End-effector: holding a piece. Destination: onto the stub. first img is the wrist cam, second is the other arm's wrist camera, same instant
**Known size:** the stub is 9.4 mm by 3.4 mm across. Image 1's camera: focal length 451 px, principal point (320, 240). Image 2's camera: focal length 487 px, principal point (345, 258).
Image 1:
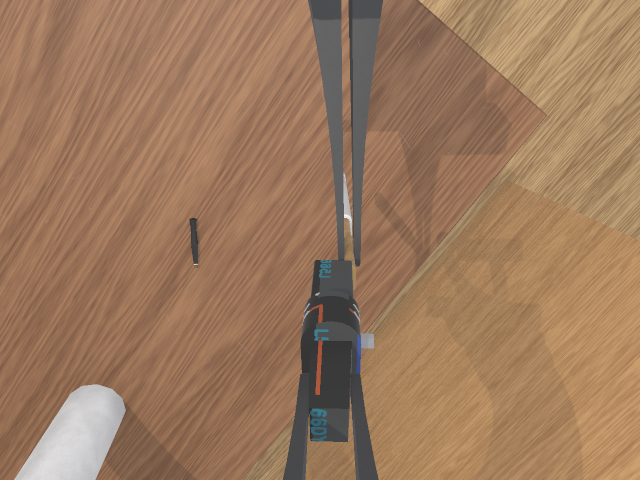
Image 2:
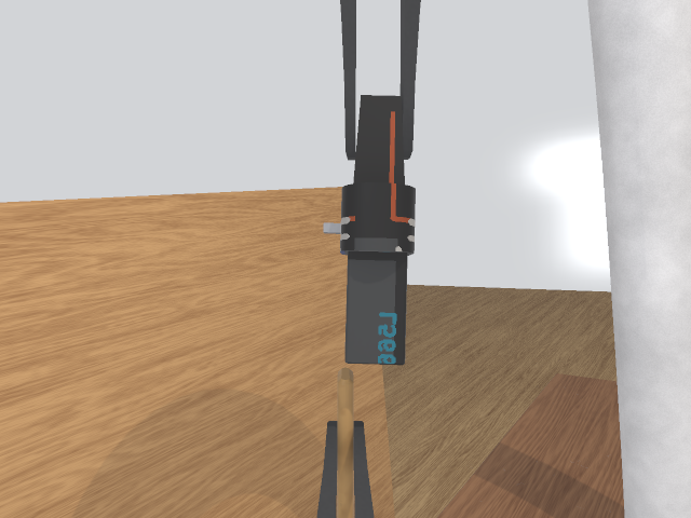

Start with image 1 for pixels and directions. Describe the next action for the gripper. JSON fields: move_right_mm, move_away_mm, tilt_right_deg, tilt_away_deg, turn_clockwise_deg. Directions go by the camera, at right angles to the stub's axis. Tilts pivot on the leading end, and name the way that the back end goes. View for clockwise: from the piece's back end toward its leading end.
{"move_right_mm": 5.8, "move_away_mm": 0.8, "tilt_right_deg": 2, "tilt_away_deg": -8, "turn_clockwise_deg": -1}
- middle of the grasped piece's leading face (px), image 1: (333, 283)
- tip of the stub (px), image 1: (350, 279)
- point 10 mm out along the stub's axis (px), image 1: (352, 293)
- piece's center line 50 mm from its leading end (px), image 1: (329, 409)
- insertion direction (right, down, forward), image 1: [0.02, -0.35, 0.94]
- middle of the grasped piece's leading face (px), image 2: (373, 357)
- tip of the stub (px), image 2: (345, 373)
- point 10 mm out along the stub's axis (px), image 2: (345, 327)
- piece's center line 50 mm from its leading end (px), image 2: (379, 123)
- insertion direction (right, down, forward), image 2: [0.00, 0.99, 0.10]
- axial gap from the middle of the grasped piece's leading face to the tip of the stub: 3.7 mm
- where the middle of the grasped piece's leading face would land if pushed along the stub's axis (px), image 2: (372, 374)
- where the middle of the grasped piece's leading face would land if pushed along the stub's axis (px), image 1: (333, 278)
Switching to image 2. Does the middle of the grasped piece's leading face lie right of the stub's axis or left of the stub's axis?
right
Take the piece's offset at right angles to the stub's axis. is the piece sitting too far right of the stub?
yes
